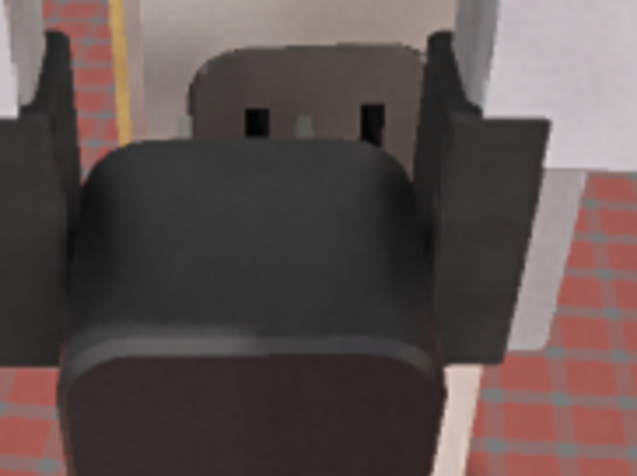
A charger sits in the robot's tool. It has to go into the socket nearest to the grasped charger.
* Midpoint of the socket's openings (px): (314, 135)
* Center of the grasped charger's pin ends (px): (244, 137)
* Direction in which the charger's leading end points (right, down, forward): [0.01, -0.68, 0.74]
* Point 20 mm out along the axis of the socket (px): (341, 244)

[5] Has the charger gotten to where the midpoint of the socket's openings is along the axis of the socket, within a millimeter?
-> Yes
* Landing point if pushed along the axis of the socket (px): (243, 133)

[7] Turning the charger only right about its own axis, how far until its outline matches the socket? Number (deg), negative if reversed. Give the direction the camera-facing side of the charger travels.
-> -1

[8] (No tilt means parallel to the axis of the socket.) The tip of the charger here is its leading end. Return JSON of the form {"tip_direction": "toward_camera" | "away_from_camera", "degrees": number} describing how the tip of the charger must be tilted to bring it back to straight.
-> {"tip_direction": "away_from_camera", "degrees": 3}

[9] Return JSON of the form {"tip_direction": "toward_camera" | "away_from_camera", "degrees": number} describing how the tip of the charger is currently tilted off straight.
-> {"tip_direction": "toward_camera", "degrees": 3}

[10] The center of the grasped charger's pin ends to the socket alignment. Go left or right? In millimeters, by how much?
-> 7.6 mm right

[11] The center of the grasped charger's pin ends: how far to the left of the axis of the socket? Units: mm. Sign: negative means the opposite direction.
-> 7.6

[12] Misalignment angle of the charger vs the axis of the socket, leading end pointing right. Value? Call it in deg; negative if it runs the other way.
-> 4

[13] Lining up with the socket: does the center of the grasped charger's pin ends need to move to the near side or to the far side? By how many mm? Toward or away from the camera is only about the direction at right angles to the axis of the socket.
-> 2.0 mm to the far side
